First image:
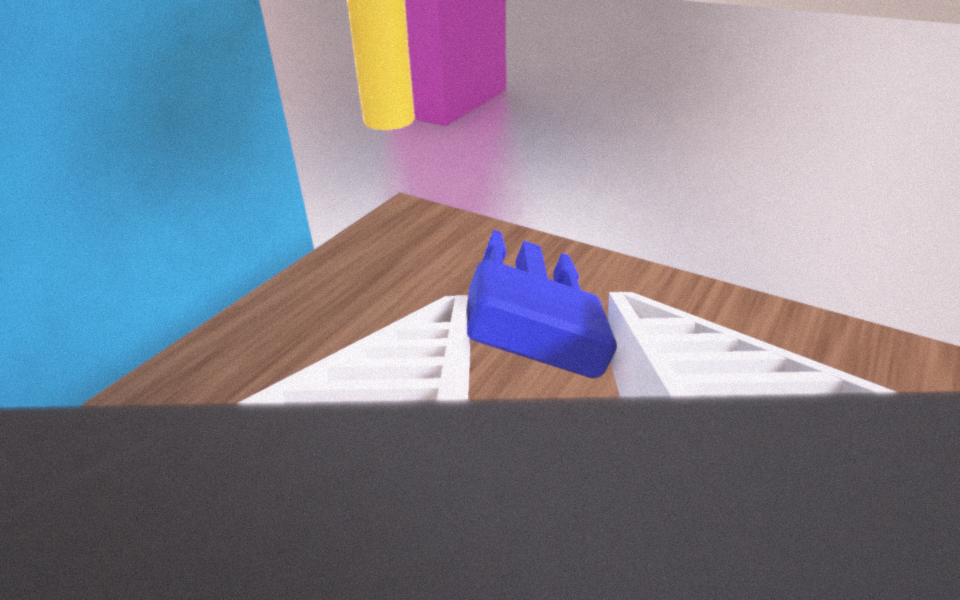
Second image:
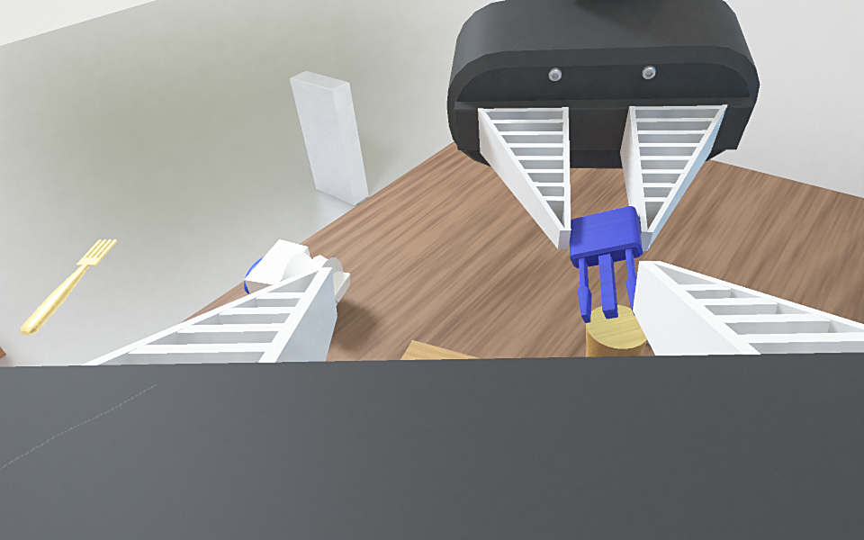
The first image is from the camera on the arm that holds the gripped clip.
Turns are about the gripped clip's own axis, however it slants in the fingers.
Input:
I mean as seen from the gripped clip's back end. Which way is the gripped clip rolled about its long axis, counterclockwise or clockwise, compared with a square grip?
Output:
Clockwise
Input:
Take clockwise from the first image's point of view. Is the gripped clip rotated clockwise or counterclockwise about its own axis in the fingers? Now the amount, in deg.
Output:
Clockwise, 21°
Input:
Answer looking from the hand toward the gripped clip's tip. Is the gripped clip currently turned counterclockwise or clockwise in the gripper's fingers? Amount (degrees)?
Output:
Clockwise, 21°
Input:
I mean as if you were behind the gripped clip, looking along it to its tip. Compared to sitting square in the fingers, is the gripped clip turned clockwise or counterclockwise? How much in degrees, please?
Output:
Clockwise, 21°
